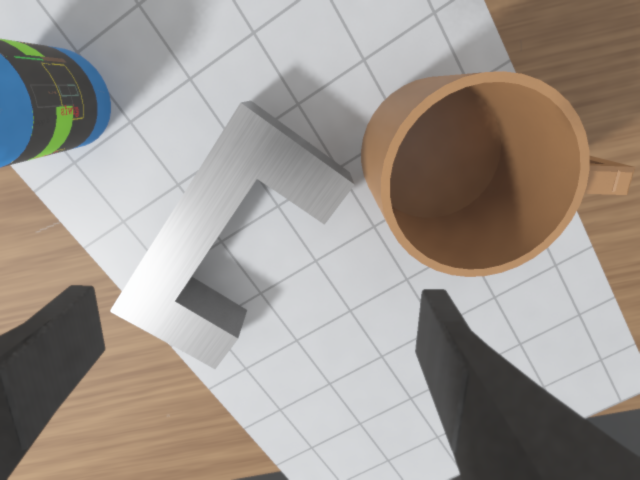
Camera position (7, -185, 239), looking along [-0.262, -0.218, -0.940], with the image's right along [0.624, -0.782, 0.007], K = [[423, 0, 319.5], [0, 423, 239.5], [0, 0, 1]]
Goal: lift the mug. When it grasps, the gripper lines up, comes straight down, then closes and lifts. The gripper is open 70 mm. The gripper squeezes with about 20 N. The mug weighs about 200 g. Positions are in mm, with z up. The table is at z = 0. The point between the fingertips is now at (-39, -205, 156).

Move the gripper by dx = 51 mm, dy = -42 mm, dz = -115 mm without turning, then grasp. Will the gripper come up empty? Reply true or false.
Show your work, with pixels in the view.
Open fingertips: (353, 165) and (502, 168)
Their height above the table: 42 mm
Way in: clear.
The fingers overlap it by 36 mm from their tips.
Width at the pads: 4 mm
Once gripped, the pads press on it head-on.
Weight: about 200 g
Center of mass: (461, 163), 44 mm horizontally from the middle of where it's gripped
The pads can hold that.
Answer: false

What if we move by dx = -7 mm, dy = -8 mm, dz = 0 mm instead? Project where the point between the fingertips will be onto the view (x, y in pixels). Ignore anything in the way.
(268, 359)

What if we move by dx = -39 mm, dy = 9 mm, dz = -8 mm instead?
(150, 387)

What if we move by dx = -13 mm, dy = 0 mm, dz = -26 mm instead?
(243, 305)

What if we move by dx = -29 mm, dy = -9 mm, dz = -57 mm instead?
(252, 306)
